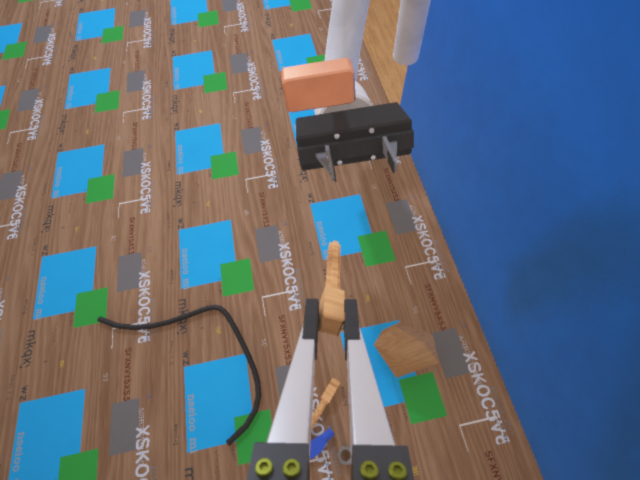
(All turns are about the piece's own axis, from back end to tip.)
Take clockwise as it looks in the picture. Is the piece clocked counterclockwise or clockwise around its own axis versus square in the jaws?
Clockwise
